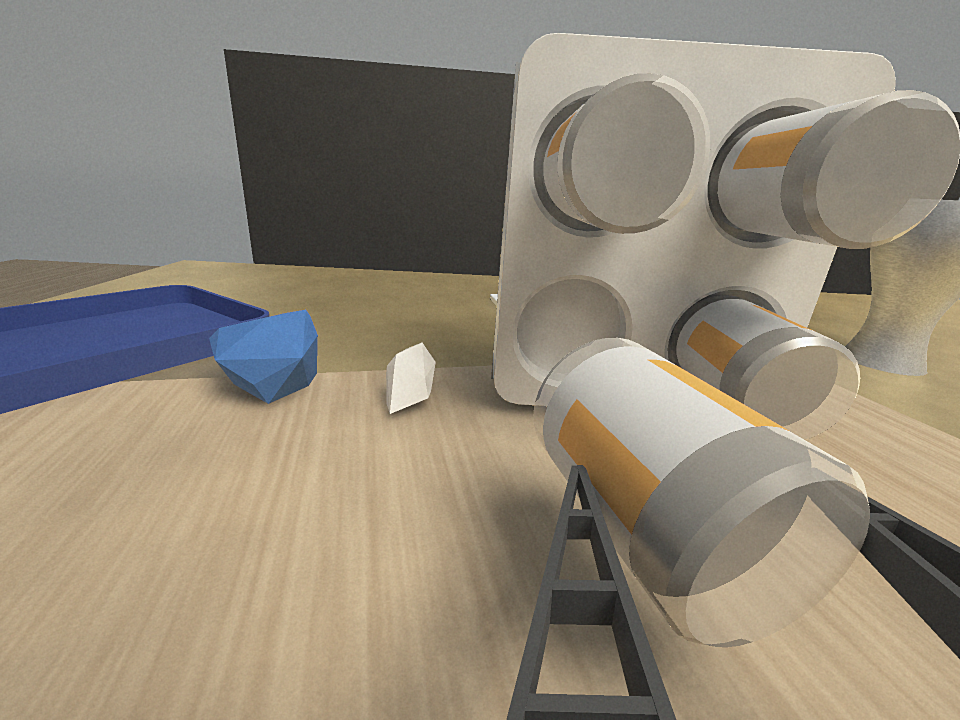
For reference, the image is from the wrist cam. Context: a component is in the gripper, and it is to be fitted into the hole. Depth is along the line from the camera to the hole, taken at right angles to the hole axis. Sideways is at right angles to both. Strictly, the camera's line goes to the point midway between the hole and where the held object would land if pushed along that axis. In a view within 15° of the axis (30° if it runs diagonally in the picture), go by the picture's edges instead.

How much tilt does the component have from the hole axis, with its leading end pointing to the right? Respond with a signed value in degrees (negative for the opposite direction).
-14.5

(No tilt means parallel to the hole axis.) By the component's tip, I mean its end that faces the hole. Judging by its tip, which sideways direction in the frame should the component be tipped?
Right

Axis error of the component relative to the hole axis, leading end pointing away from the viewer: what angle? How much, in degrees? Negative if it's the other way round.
-9.2

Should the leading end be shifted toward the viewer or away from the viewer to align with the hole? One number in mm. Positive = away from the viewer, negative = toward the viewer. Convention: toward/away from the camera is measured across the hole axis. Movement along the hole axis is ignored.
+4.4

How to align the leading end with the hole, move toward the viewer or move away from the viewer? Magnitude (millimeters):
4.4 mm away

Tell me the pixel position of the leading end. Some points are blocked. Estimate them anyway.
(595, 400)

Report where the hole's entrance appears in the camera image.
(571, 334)

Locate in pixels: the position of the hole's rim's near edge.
(548, 287)

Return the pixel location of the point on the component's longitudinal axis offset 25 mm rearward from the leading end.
(652, 453)

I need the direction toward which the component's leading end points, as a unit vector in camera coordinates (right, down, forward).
[-0.26, -0.38, 0.89]

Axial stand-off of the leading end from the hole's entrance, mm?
62.9 mm

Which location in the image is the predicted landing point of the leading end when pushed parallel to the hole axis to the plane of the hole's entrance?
(561, 328)
